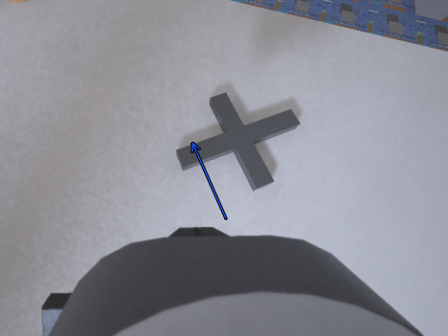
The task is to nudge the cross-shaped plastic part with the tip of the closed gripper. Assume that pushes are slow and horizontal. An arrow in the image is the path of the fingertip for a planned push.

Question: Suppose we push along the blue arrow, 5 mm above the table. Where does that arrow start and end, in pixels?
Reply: From (226, 218) to (192, 143)

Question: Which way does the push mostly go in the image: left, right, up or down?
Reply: up

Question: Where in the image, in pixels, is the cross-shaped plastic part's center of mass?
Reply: (238, 138)

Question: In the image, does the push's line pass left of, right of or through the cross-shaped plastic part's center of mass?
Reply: Left of it

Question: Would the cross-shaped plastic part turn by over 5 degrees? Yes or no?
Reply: Yes
